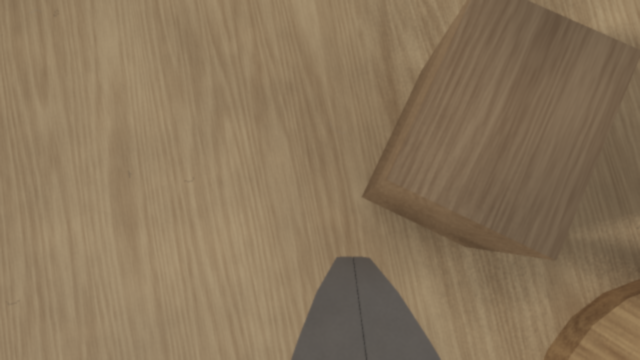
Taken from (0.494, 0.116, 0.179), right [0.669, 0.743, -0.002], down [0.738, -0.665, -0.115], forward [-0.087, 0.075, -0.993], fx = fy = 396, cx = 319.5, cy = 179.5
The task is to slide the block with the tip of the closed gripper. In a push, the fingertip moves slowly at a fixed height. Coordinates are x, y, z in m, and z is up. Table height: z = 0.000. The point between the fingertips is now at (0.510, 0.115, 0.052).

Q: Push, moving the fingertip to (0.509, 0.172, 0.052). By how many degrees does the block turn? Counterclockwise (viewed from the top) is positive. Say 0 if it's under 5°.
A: 0
